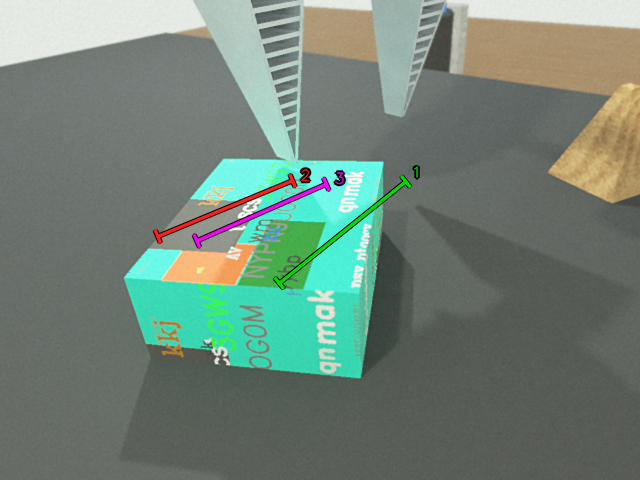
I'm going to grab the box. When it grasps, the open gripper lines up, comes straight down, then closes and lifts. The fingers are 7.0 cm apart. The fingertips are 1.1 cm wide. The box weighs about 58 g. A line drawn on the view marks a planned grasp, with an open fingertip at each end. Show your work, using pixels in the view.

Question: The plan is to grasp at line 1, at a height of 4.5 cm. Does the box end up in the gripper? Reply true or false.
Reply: Open fingertips: (279, 283) and (405, 181)
Way in: clear.
Between the pads: nothing. They close 1.0 cm short of it.
Answer: false
